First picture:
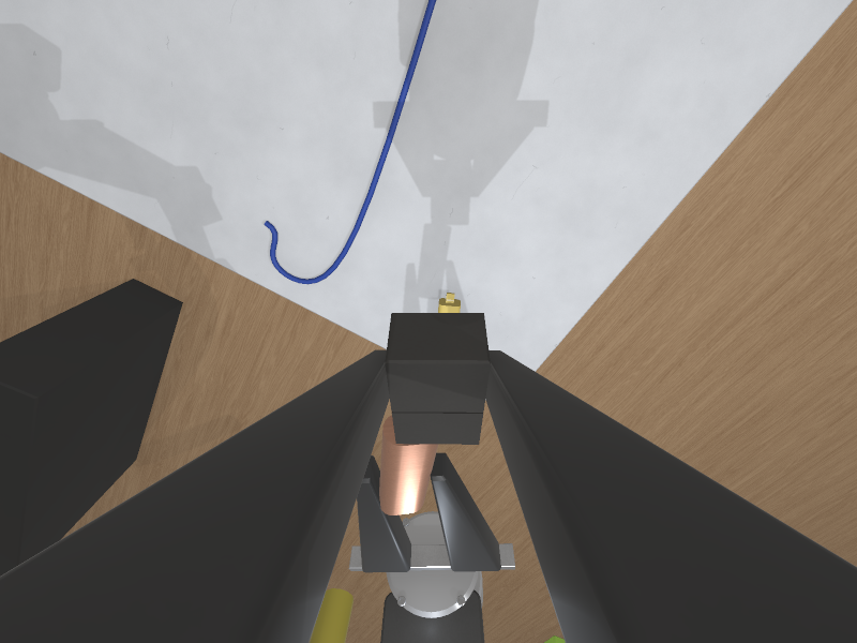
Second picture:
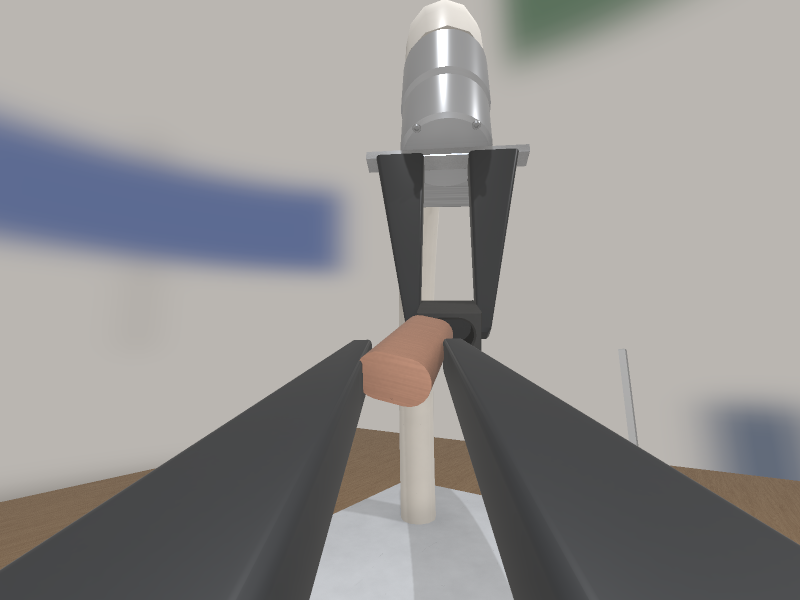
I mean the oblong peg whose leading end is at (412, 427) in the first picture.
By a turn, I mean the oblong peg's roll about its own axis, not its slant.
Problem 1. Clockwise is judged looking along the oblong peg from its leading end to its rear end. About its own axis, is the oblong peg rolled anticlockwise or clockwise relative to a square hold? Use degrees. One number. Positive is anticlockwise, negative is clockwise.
11
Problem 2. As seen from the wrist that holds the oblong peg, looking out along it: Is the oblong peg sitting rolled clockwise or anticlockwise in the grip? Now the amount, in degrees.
11° clockwise
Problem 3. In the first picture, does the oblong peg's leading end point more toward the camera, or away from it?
toward
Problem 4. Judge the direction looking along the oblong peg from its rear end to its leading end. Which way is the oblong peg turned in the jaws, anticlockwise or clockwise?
clockwise
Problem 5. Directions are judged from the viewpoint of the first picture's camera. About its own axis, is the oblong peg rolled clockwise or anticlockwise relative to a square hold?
anticlockwise
